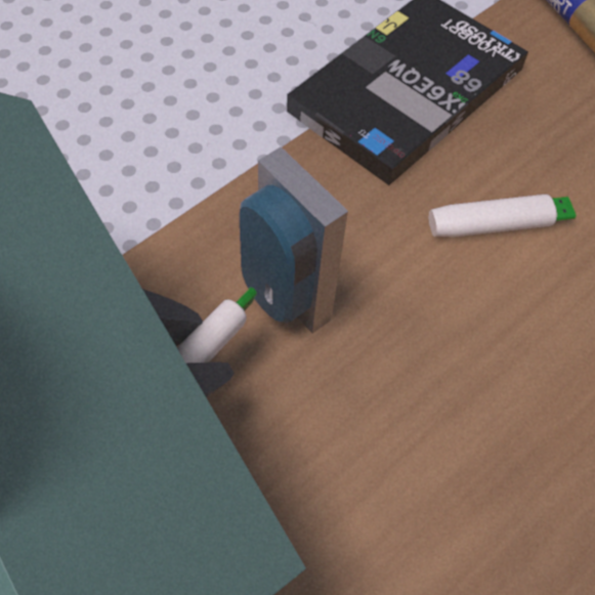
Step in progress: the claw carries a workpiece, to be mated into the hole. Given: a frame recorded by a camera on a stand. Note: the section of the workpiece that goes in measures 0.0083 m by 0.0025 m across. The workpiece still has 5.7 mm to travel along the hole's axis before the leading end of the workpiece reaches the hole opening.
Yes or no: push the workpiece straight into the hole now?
No. Swing the workpiece's back end 10° toward the top of the picture and 9° to the far side, pivoting on its leading end. Turn it 12° counterclockwise, as seen from its back end. Move the workpiece 2.3 mm toward the bottom of the picture and 4.7 mm to the far side. Then push it straight in.

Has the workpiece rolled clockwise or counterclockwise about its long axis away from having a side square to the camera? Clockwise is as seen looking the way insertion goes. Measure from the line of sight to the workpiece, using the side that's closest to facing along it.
Counterclockwise
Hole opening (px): (268, 293)
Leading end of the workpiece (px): (251, 295)
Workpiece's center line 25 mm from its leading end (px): (189, 359)
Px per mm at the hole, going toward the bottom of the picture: 3.7
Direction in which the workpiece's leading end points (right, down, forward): [0.63, -0.63, 0.45]
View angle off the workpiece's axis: 64°
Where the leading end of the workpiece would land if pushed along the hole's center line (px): (268, 283)
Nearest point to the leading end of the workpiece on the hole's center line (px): (252, 305)
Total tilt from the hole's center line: 14°
